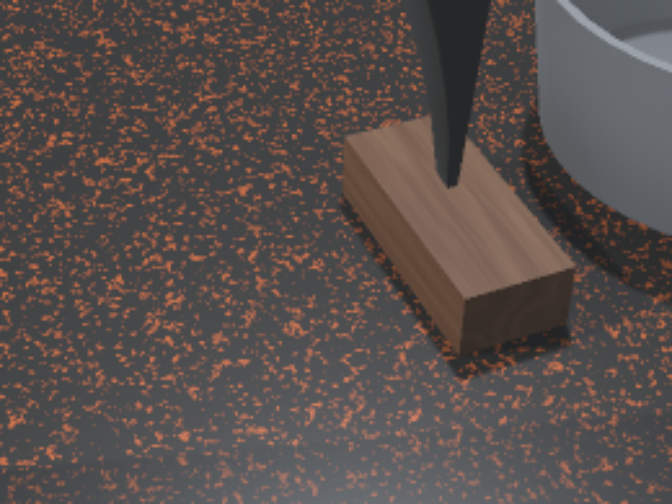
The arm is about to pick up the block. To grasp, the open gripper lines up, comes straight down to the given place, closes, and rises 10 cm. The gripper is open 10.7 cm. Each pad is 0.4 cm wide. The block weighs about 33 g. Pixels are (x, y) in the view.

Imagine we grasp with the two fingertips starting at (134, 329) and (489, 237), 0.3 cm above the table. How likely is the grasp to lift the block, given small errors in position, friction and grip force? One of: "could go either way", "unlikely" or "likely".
unlikely
